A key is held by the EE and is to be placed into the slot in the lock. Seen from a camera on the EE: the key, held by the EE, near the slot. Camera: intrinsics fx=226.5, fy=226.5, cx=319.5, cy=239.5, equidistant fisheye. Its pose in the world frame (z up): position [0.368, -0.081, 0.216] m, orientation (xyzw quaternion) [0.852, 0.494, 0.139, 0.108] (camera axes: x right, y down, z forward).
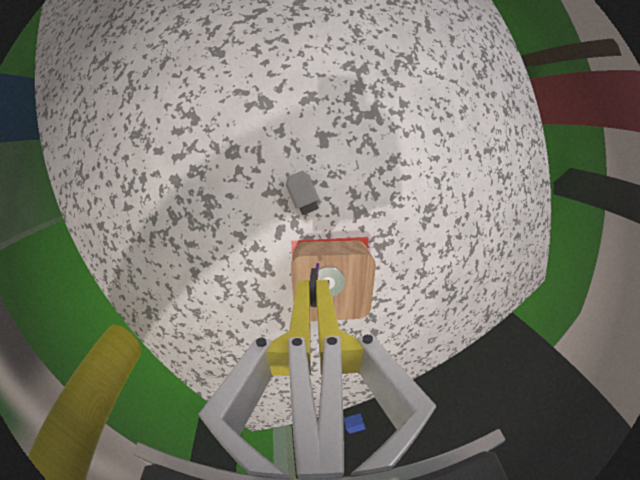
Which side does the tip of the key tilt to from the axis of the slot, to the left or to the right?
Right
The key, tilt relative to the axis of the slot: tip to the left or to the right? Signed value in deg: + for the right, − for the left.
6
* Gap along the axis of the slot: 8.3 mm
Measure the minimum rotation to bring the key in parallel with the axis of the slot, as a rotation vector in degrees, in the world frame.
[-4, 5, 0]
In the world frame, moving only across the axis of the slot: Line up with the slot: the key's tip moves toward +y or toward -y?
-y
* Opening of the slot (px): (327, 283)
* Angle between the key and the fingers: 7°
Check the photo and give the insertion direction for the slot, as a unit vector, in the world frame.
[0.04, 0.08, -1.00]
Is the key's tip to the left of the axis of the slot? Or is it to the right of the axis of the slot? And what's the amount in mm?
Left, 6.5 mm
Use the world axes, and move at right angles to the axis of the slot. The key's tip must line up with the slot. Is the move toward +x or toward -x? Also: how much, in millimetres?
+x, 23.5 mm
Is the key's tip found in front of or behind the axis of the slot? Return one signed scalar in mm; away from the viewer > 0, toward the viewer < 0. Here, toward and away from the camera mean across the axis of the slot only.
-22.7
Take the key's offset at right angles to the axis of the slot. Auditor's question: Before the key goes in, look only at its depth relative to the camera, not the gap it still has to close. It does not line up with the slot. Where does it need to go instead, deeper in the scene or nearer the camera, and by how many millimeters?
Deeper in the scene, 22.7 mm
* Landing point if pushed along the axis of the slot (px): (317, 261)
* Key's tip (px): (318, 265)
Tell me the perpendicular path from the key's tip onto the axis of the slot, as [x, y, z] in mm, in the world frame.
[23.5, -2.5, 0.8]
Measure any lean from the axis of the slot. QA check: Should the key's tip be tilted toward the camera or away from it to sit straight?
The tip should be tilted 4° toward the camera.
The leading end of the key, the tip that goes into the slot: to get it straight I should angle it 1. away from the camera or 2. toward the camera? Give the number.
2
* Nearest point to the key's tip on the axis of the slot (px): (328, 288)
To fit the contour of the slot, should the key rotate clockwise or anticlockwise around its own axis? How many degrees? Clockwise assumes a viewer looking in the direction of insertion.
Hard to tell from this view: probably between 18° clockwise and 19° anticlockwise. A closer look or another angle would help.
